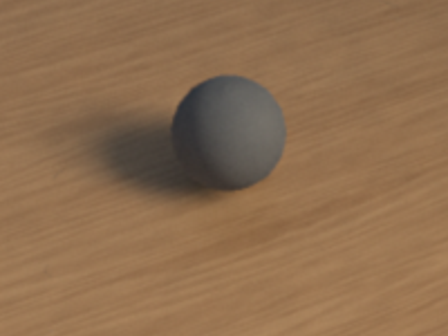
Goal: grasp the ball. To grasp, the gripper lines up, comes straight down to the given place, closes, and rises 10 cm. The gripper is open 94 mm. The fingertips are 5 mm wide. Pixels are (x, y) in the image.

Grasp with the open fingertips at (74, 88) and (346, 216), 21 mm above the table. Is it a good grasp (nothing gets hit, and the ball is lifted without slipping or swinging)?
No.
